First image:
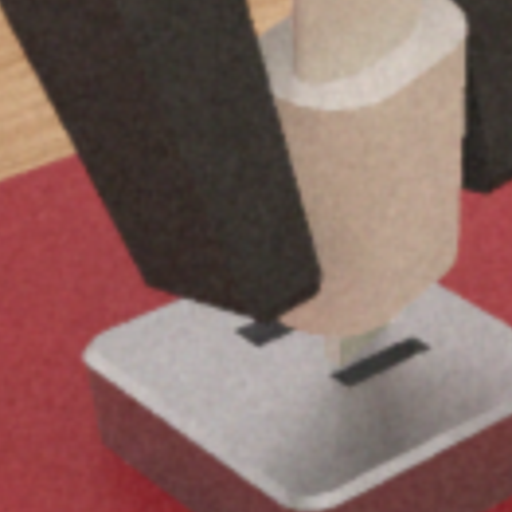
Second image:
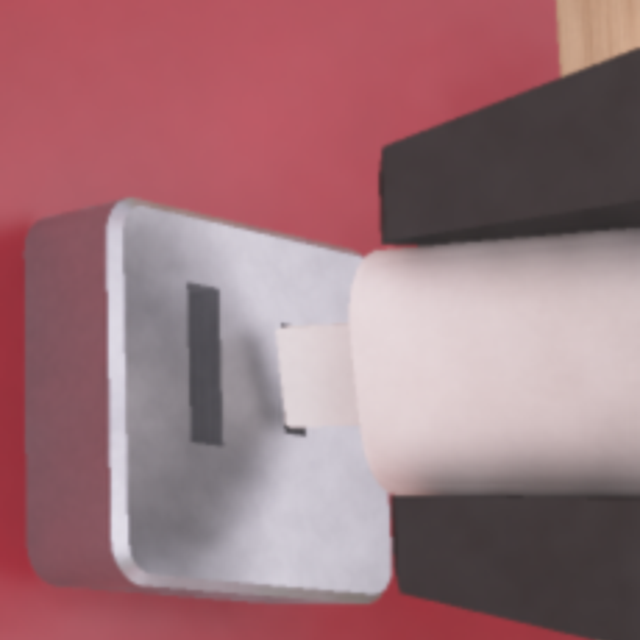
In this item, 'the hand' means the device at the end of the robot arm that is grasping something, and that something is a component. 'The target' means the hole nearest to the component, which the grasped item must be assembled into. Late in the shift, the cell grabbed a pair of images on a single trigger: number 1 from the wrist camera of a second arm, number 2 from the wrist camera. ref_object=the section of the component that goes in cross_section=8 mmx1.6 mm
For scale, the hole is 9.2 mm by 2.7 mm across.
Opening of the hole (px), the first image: (381, 361)
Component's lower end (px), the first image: (361, 339)
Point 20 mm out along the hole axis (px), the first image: (362, 152)
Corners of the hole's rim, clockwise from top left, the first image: (328, 375), (412, 335), (432, 347), (348, 388)
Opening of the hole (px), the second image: (293, 379)
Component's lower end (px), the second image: (285, 376)
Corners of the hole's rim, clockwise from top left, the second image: (280, 322), (302, 327), (306, 436), (284, 433)
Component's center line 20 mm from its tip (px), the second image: (551, 366)
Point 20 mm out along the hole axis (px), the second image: (531, 351)
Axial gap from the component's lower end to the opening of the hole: 1 mm
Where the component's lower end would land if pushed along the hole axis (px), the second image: (273, 377)
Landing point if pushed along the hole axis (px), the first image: (362, 350)
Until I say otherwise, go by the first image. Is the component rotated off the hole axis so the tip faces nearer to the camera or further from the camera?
Further
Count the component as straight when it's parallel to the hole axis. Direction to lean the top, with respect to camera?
Away from the camera.
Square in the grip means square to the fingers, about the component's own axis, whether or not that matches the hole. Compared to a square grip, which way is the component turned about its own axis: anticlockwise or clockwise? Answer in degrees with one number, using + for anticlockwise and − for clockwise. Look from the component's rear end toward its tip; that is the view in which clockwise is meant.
9
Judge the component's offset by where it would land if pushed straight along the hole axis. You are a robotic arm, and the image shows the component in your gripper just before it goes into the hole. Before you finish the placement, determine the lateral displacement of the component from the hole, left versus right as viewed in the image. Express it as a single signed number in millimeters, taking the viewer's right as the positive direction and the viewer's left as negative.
-2 mm
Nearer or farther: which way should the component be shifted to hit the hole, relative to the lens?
Nearer
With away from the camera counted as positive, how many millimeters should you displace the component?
-2 mm
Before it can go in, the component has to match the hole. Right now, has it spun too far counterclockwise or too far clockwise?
counterclockwise
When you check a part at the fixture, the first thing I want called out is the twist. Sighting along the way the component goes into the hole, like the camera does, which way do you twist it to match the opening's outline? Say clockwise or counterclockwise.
clockwise
